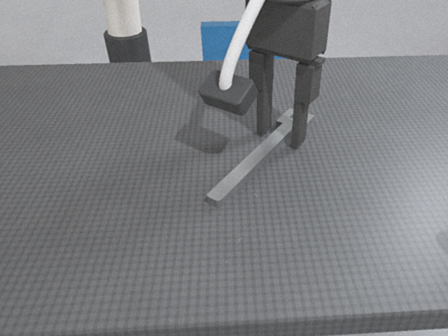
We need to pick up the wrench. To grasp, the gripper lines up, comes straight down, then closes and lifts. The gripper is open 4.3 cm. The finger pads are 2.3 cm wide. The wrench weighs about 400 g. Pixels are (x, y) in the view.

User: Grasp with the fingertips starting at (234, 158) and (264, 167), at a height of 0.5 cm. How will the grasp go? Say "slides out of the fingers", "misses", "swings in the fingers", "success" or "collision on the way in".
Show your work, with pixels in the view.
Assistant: Way in: clear.
The fingers overlap it by 0.6 cm from their tips.
Width at the pads: 2.0 cm
Once gripped, the pads press on it head-on.
Weight: about 400 g
Center of mass: (267, 148), 3.9 cm horizontally from the middle of where it's gripped
The pads can hold that.
Answer: success
